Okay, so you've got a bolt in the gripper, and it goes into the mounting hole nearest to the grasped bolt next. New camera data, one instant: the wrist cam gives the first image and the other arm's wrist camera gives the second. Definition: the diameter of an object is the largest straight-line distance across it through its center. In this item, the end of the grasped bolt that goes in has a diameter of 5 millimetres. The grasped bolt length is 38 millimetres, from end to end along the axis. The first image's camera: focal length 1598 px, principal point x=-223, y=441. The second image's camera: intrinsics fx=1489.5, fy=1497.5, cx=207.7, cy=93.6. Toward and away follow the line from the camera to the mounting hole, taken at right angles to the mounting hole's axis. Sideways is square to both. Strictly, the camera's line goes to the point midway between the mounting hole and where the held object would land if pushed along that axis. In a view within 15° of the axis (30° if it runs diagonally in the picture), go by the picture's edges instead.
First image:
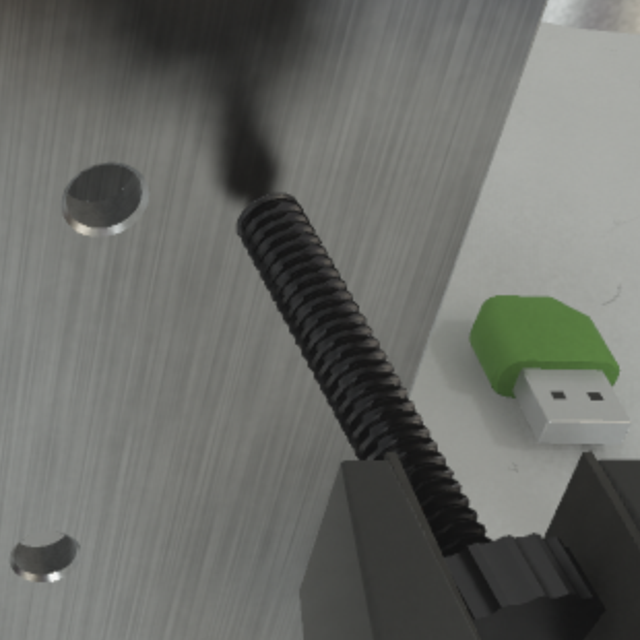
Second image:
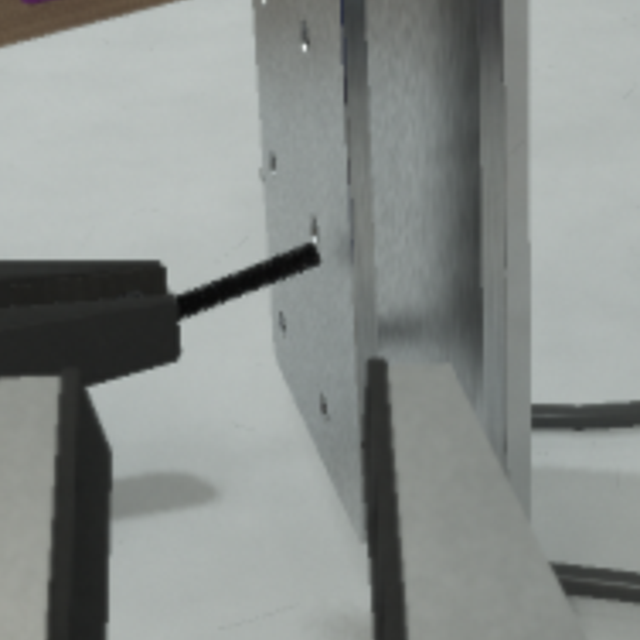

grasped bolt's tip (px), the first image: x=266, y=215
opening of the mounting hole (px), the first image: x=105, y=200
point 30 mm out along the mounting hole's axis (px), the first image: x=185, y=465
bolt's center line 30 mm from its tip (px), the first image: x=444, y=537
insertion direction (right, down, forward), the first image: [-0.01, -0.66, 0.75]
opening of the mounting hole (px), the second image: x=314, y=229
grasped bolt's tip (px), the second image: x=315, y=253
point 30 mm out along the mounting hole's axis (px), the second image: x=162, y=249
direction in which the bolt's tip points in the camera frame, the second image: [0.91, -0.33, 0.25]
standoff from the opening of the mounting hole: 2.6 mm
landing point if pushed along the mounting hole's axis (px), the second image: x=329, y=251
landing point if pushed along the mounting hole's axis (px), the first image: x=258, y=196
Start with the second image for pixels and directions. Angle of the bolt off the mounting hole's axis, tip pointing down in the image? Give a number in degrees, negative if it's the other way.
-13.3
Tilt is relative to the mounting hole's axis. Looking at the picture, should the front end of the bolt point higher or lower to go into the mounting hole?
lower
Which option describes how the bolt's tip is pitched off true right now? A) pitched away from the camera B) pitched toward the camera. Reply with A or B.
A
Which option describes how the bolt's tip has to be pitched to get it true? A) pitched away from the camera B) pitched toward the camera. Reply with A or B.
B
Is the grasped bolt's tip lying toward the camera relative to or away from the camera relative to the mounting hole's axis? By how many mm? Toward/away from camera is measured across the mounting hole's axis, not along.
toward, 10.8 mm
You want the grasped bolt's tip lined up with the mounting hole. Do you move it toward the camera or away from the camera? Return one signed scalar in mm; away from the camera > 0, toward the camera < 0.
10.8
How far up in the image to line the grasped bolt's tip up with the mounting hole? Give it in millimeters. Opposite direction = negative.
4.4
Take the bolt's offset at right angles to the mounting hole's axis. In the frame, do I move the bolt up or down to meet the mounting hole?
up
